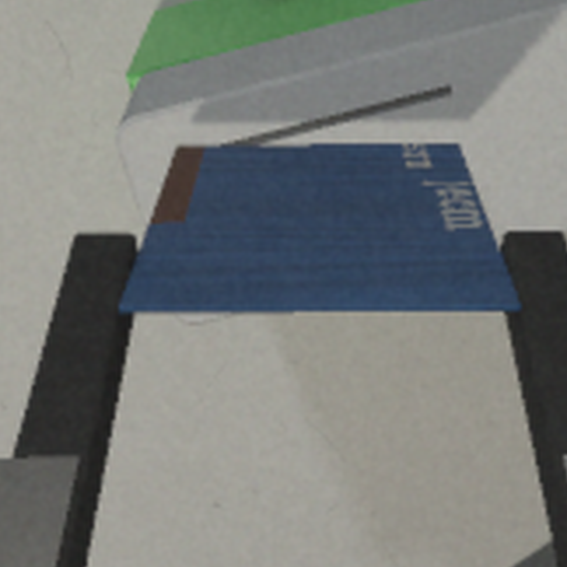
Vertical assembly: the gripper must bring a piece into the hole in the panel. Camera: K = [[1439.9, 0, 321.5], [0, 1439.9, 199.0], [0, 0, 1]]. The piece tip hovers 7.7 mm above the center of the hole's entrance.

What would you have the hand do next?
Swing the piece's rear end 3° away from the viewer, pivoting on its tip. Roll it 15° anticlockwise, as seen from its rear end. Move the piece 2.0 mm toward the viewer. Then guide it straight in.

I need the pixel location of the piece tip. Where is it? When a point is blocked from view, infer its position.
[318, 146]

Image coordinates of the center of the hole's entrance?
[314, 125]

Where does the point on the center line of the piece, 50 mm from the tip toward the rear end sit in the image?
[319, 226]

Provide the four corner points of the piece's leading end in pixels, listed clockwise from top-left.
[184, 144], [451, 143], [451, 148], [184, 149]

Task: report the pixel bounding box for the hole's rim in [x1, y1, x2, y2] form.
[179, 85, 451, 164]

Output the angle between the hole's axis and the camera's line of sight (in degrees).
16°

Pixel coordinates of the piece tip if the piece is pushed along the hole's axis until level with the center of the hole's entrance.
[317, 134]
